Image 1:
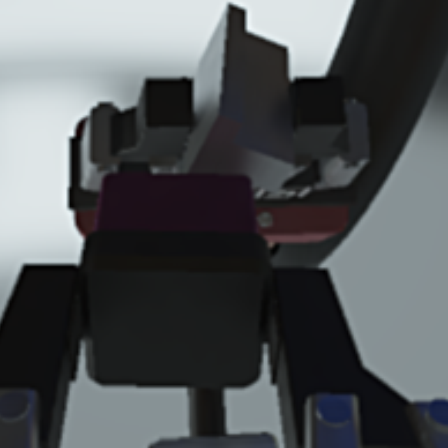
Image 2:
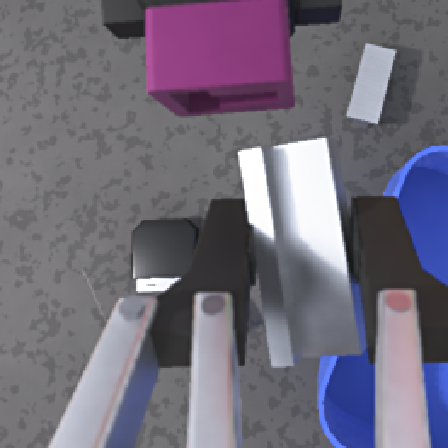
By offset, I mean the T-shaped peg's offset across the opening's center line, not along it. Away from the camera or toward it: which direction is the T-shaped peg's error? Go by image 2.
Away from the camera.
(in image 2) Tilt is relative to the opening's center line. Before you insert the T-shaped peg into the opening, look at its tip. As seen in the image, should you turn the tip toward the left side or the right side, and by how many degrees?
The right side, 5.0 degrees
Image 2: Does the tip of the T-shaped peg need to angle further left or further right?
Further right
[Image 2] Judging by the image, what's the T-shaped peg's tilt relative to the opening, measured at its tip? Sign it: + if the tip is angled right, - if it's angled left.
-5.0°
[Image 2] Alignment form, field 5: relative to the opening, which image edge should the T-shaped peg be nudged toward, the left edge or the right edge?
Left edge
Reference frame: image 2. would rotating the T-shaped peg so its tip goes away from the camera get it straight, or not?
yes
